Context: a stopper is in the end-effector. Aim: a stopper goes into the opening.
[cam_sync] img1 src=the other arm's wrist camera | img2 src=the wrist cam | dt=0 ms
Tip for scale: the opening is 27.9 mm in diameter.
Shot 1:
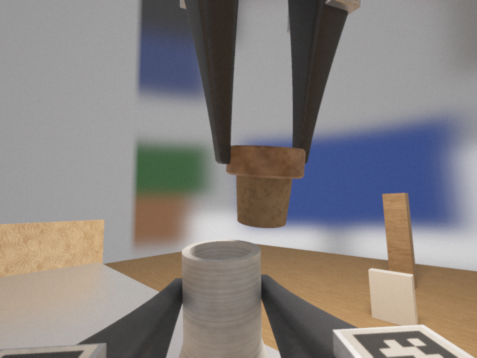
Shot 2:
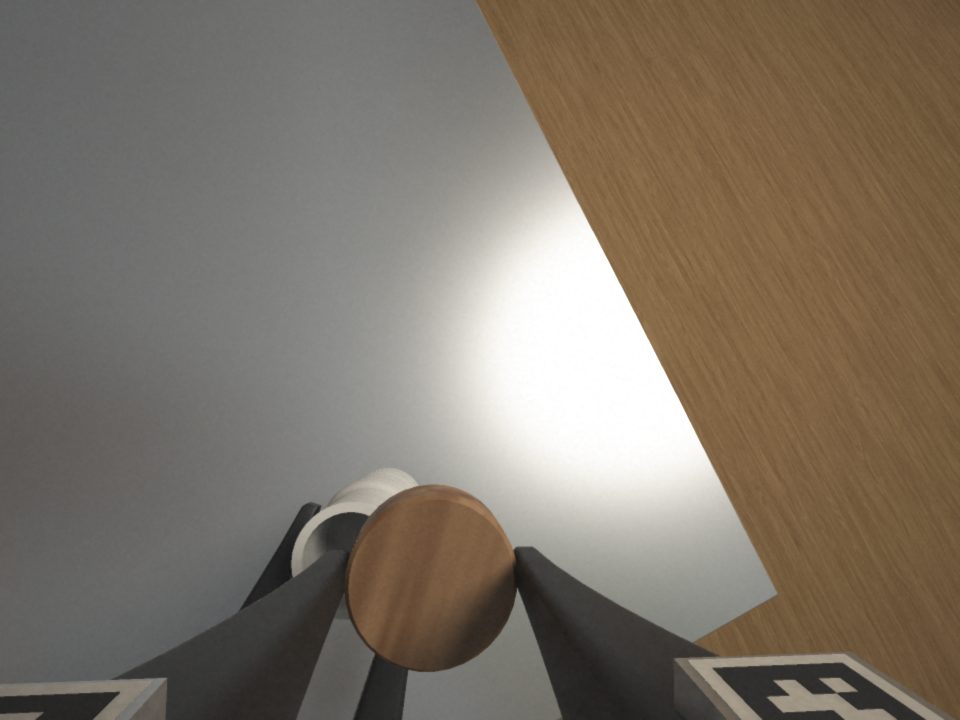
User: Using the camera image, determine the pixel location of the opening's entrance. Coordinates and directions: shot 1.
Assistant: (221,249)
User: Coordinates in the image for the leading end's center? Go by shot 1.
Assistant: (261,221)
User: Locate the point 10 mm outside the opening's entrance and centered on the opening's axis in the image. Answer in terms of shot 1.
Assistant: (221,226)
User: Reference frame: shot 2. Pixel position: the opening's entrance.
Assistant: (348,559)
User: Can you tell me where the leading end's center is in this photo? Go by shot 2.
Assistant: (428,534)
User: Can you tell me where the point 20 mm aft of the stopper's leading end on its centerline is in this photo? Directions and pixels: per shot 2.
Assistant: (430,557)
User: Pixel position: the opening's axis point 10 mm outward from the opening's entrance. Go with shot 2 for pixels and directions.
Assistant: (342,568)
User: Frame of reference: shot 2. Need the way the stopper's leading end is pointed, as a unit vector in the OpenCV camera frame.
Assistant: [-0.12, 0.07, 0.99]
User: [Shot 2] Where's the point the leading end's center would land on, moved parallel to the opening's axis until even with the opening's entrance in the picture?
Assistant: (428,529)
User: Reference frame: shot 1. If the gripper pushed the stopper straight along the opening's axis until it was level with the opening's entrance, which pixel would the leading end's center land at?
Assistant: (261,238)
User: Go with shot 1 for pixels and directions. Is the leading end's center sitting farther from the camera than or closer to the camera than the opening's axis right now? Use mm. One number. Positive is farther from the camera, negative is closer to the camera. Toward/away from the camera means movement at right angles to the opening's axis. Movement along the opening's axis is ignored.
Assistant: +17.2
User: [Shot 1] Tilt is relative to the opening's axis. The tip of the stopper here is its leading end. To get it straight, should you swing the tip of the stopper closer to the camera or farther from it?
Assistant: closer
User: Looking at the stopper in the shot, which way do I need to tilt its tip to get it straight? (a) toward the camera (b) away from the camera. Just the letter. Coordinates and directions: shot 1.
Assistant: a
